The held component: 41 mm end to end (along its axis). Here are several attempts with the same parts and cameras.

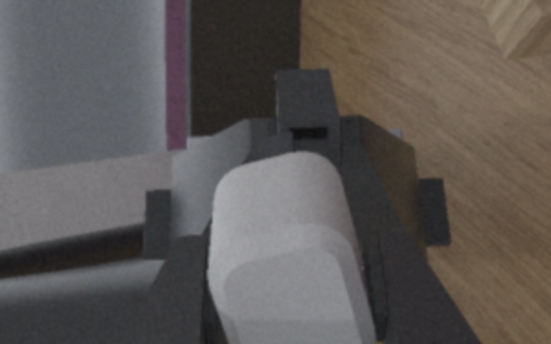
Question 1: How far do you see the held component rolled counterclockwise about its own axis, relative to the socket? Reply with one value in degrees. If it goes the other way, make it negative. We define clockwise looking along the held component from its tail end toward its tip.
13
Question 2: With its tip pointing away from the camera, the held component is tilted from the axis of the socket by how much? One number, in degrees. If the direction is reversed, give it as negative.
-2
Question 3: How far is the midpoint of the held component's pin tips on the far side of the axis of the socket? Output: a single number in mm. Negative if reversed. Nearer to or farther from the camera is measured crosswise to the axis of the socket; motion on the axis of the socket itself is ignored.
-1.2
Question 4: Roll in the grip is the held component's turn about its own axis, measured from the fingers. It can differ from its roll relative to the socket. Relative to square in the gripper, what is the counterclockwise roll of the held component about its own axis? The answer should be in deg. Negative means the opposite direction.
14
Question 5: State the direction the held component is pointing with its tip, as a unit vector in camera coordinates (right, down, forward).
[-0.06, -0.30, 0.95]

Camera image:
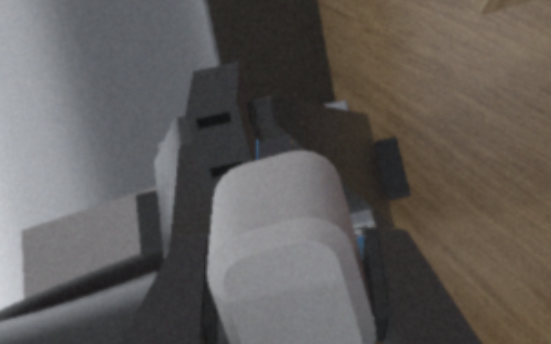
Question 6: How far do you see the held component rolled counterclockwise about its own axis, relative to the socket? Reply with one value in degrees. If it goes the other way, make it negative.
3
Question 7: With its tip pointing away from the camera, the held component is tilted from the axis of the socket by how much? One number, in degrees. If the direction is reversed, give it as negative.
0
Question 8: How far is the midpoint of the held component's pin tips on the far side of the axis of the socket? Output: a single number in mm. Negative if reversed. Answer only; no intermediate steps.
-10.1
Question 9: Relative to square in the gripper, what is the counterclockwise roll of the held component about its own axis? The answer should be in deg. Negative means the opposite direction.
15
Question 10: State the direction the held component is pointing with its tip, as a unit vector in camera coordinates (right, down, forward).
[-0.06, -0.26, 0.96]

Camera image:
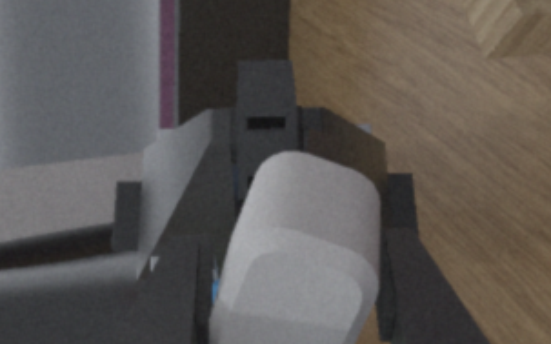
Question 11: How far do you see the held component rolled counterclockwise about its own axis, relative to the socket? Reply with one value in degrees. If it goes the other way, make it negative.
-19
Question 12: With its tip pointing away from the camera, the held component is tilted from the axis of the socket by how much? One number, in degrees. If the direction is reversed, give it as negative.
-4
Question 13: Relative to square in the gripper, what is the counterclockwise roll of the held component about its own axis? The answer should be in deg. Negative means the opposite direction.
-19
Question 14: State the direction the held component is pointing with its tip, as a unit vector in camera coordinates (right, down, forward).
[0.09, -0.33, 0.94]

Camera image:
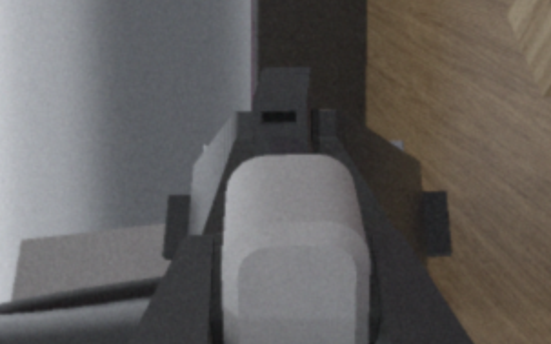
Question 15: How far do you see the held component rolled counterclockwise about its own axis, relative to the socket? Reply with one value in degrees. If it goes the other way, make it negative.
-2
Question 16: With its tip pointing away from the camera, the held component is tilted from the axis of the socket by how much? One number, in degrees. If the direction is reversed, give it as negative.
-3
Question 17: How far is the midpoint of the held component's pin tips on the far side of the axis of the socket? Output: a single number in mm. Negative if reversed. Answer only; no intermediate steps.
-4.2
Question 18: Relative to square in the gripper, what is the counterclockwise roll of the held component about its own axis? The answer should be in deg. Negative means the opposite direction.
0
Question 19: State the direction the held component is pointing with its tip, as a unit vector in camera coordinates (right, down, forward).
[-0.06, -0.26, 0.96]

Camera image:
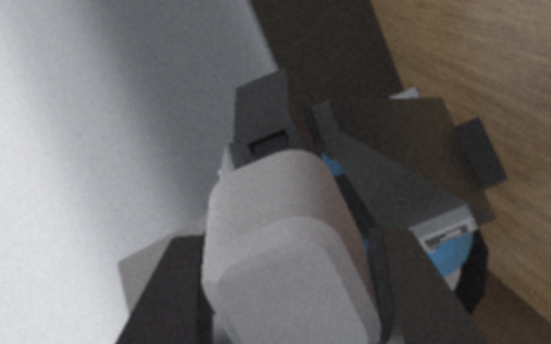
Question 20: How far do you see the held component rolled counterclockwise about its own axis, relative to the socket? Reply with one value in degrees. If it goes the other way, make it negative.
0
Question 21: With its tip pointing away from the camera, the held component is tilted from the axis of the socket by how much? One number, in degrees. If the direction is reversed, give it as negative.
0
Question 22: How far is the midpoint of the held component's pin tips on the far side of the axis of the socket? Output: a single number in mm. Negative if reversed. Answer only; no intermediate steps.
-0.1
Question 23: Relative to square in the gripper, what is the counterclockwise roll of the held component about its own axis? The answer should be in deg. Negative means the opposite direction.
23
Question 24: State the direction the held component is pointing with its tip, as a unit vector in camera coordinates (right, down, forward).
[-0.06, -0.26, 0.96]
